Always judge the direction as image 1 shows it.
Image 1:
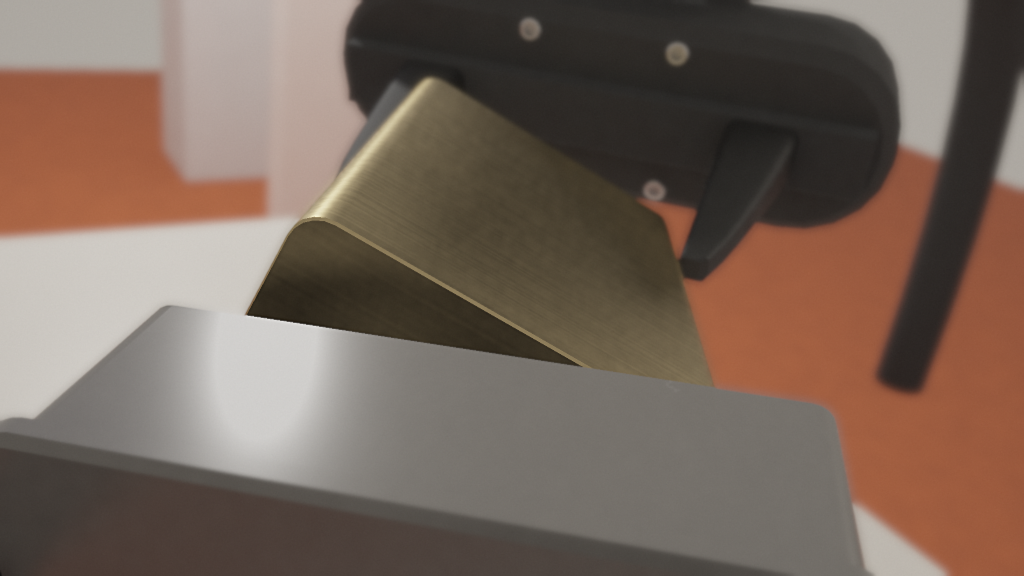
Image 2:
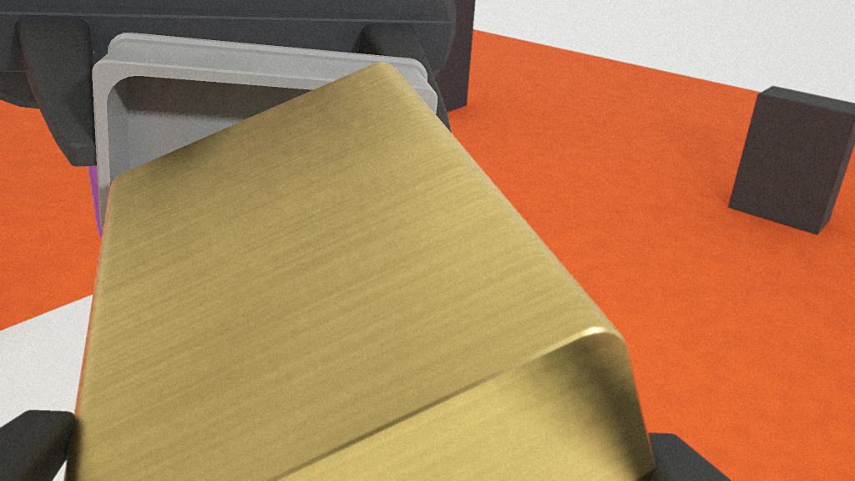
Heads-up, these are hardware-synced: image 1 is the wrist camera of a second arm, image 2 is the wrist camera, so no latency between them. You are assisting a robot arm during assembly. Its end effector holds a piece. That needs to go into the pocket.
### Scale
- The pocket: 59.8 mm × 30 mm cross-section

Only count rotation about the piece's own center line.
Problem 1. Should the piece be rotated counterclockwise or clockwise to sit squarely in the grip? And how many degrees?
Counterclockwise, 24°
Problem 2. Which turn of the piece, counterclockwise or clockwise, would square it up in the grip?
Counterclockwise
